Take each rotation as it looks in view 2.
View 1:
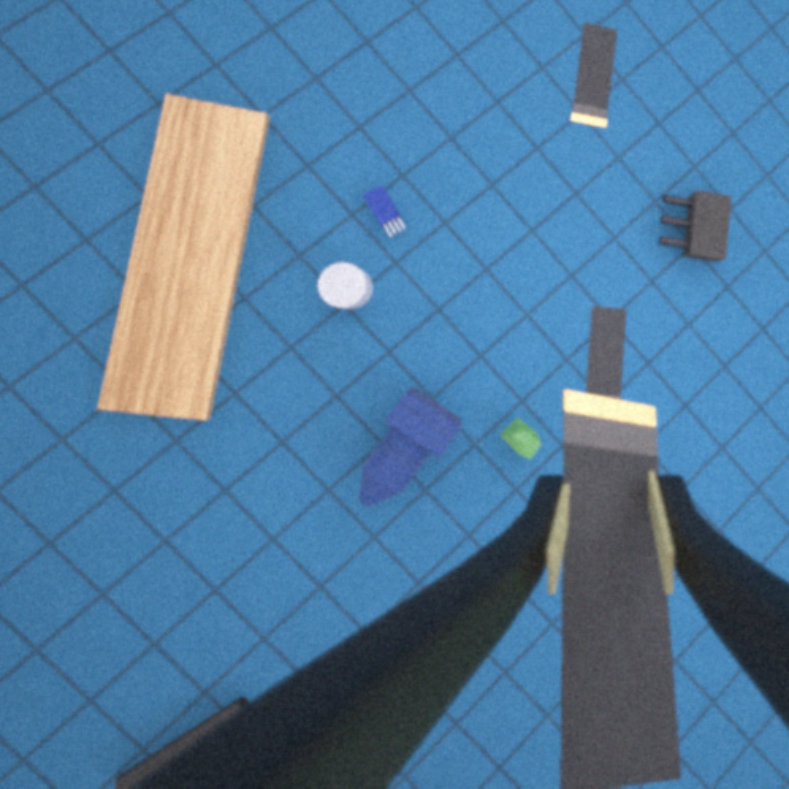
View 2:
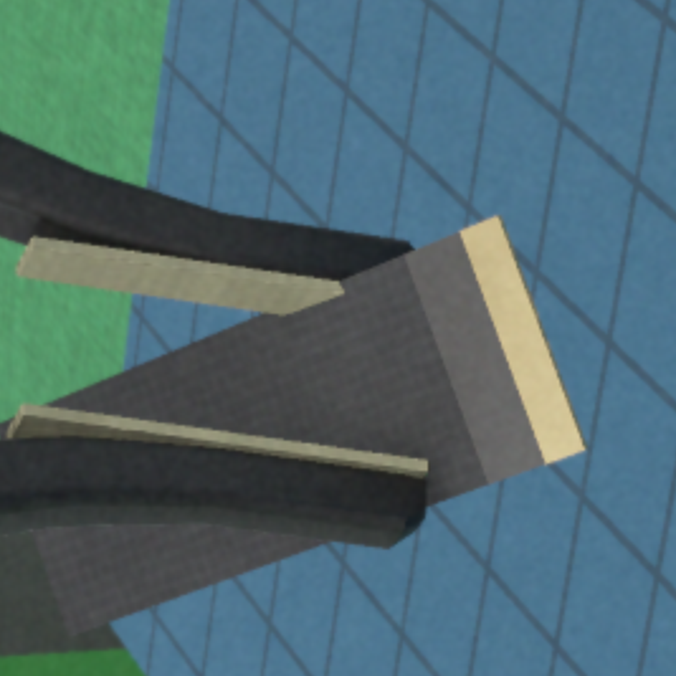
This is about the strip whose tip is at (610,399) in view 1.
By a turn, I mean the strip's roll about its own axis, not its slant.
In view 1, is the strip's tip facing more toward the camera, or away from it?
away

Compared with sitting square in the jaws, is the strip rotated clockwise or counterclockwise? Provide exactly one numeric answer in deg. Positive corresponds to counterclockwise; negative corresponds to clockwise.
30.4
